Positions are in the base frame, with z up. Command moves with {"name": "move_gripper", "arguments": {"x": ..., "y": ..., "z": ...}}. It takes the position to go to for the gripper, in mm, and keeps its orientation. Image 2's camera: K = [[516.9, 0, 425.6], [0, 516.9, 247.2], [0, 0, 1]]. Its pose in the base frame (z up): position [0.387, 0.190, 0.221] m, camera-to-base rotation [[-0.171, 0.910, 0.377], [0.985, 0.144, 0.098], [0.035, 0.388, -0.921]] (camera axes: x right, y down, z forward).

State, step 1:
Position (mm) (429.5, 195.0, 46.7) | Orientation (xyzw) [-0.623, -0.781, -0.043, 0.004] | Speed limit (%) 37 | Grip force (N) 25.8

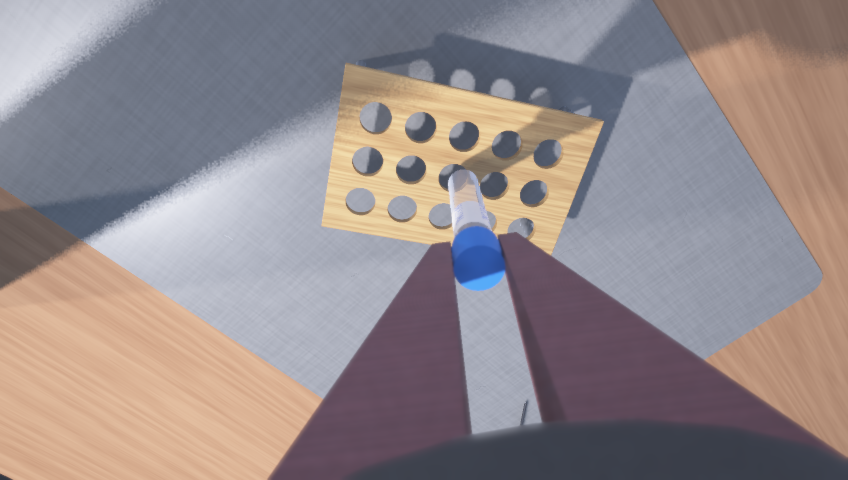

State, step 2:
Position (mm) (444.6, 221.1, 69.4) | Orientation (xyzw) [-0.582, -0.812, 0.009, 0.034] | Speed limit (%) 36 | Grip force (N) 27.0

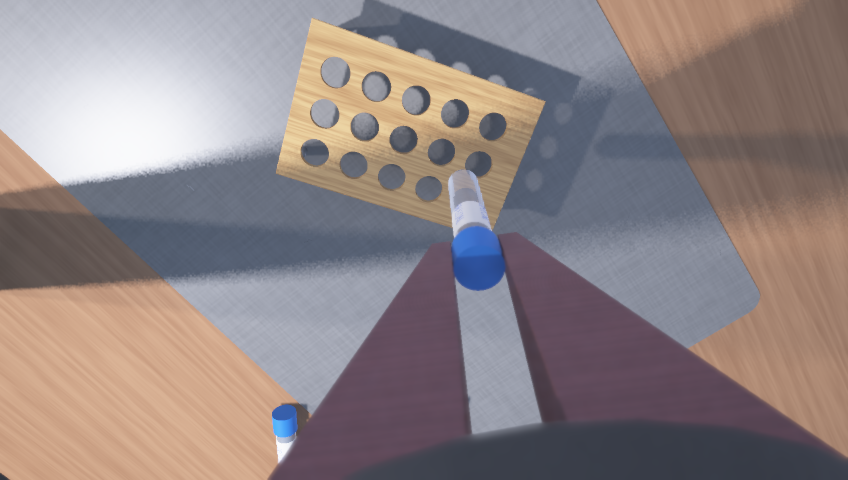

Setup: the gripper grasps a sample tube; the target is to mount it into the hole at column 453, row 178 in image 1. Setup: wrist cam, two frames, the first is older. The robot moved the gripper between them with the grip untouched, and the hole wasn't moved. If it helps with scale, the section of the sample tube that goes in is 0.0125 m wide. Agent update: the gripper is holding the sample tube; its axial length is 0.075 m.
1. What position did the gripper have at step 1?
(429.5, 195.0, 46.7)

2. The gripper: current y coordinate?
221.1 mm

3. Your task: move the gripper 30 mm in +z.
{"name": "move_gripper", "arguments": {"x": 444.6, "y": 221.1, "z": 99.4}}
